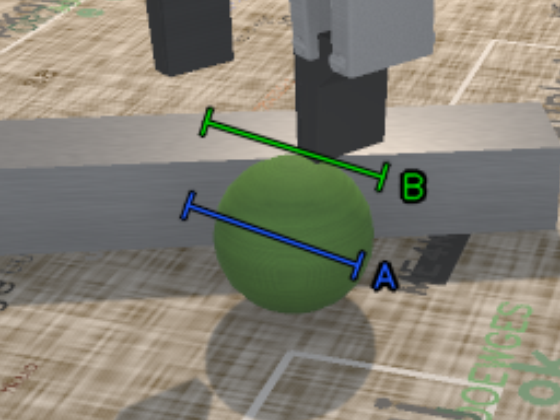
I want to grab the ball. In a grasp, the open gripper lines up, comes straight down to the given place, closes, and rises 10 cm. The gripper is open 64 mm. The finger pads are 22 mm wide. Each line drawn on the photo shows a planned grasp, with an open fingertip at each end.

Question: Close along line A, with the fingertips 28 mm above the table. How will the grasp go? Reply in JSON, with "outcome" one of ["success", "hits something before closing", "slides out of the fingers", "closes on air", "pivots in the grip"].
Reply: {"outcome": "success"}
